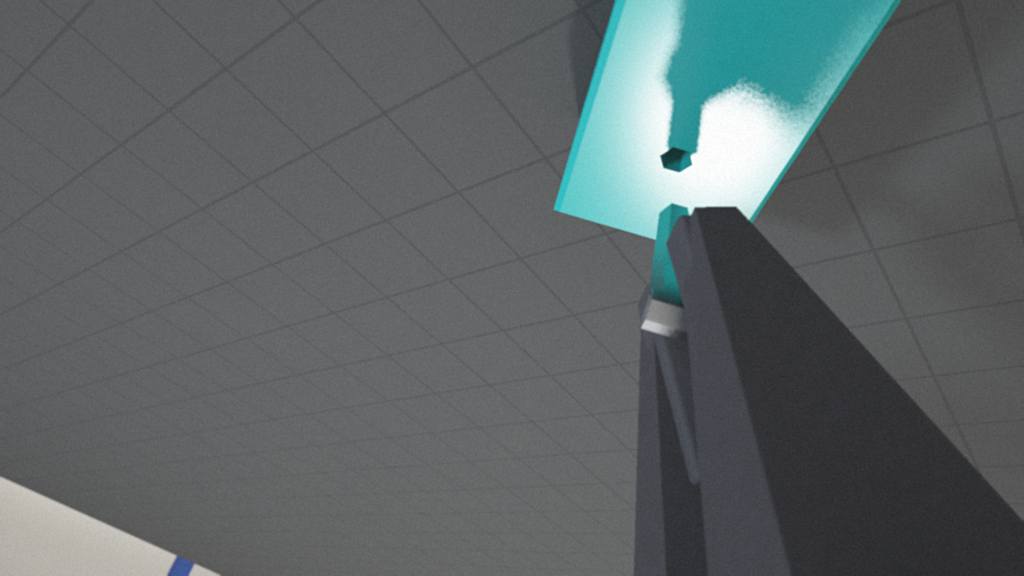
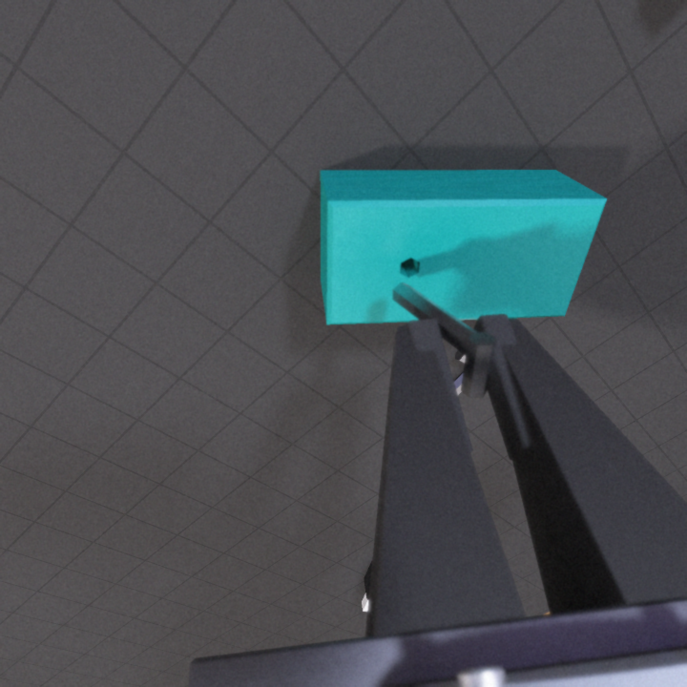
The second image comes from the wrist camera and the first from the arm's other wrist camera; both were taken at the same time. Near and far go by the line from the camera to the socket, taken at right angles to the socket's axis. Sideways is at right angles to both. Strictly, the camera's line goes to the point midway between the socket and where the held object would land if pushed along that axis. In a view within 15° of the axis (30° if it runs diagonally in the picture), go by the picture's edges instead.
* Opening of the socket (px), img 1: (676, 160)
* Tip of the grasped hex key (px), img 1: (675, 216)
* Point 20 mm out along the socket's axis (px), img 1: (662, 246)
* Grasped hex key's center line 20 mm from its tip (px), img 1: (670, 275)
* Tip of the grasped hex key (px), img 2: (400, 291)
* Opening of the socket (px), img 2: (409, 267)
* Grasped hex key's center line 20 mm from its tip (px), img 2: (448, 327)
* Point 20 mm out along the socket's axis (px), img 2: (428, 306)
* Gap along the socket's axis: 0.0088 m
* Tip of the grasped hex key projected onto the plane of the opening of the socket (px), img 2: (393, 275)
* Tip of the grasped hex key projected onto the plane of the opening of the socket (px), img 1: (680, 180)
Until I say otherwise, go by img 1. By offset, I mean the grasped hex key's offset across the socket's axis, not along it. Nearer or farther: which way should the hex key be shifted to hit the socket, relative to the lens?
Nearer
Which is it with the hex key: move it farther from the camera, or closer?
Move it closer to the camera, 4.7 mm.
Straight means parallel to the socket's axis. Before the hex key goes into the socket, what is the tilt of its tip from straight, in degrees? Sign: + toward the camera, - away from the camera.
-21°
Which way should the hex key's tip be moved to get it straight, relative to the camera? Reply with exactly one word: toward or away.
toward
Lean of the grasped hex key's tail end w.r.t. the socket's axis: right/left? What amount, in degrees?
1 degree right
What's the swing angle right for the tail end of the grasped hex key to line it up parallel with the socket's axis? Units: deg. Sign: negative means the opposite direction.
-1
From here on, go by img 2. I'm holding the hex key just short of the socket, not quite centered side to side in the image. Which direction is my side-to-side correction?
Rightward.
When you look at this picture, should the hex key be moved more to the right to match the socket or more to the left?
right
